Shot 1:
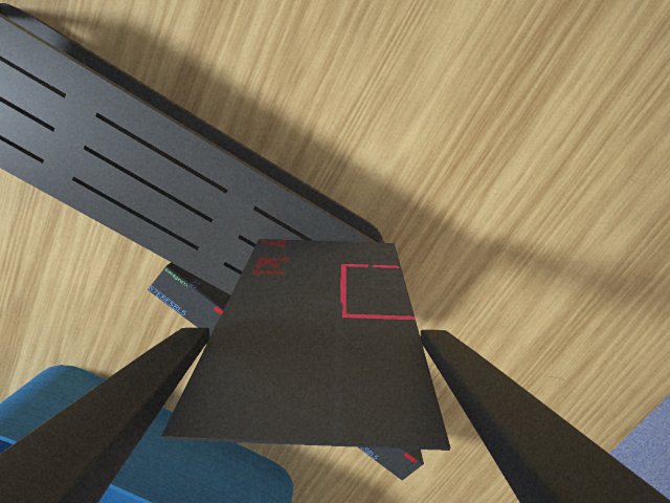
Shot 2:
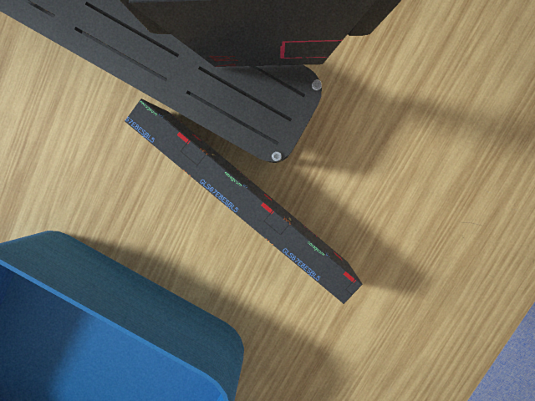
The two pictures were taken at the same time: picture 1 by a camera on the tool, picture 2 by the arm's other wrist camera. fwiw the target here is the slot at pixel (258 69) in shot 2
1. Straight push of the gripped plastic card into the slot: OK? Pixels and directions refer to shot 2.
Not yet. Swing the gripped plastic card's back end 10° further from the camera, pivoting on its tip. Twist it 30° clockwise, as seen from its back end. Move the gripped plastic card 5.5 mm to the left. Then guide it straight in.
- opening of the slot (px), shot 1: (313, 243)
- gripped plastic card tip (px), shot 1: (326, 241)
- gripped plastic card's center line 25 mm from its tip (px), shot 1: (323, 274)
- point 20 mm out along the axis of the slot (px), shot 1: (308, 258)
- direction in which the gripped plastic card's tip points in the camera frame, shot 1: [0.03, -0.46, 0.89]
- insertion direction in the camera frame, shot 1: [0.04, -0.30, 0.95]
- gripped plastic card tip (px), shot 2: (268, 64)
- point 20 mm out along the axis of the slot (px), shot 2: (253, 53)
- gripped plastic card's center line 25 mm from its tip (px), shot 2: (265, 54)
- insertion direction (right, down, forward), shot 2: [0.06, -0.11, 0.99]
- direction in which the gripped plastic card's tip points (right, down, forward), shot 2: [0.04, -0.28, 0.96]
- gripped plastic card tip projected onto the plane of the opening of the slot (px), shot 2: (268, 66)
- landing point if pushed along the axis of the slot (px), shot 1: (326, 240)
